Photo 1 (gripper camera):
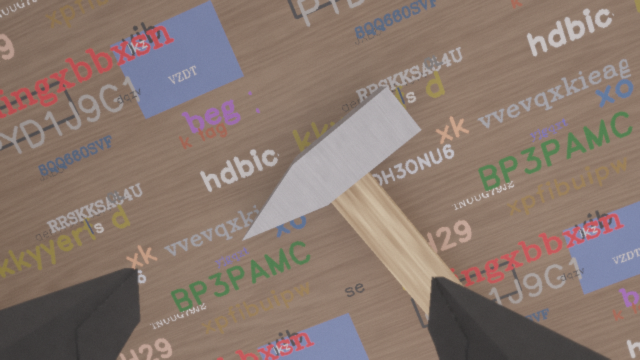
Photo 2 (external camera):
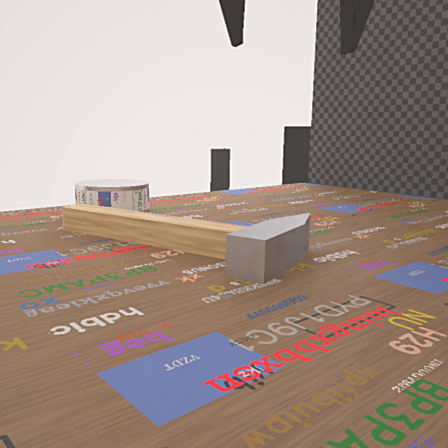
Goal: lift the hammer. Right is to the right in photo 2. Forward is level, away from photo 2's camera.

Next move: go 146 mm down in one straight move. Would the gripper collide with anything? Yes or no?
Yes
